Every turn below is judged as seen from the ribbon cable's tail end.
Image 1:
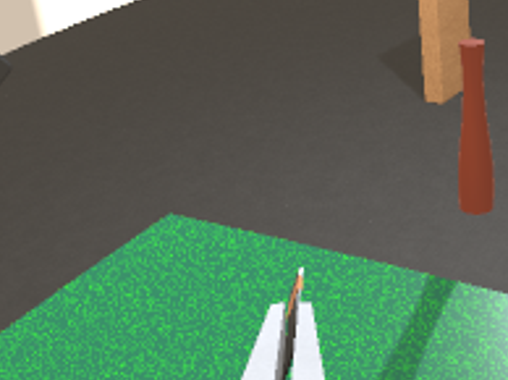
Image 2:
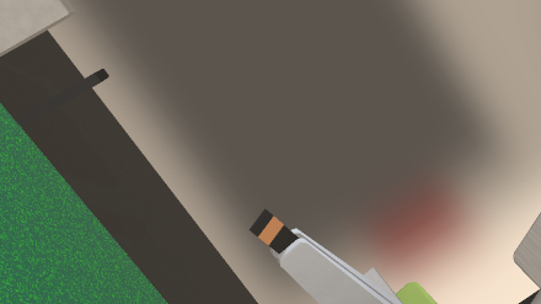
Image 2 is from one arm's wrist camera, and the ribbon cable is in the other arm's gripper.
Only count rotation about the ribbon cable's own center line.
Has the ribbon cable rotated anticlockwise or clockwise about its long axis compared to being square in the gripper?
Clockwise
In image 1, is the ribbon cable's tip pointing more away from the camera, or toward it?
Away
